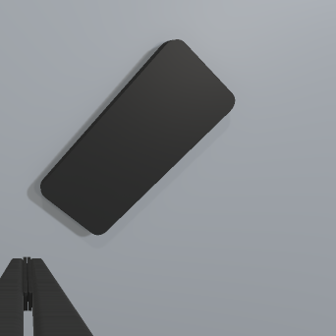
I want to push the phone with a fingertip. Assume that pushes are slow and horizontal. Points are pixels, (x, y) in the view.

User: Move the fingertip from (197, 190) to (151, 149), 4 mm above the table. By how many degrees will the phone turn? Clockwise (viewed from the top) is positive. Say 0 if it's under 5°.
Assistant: -10
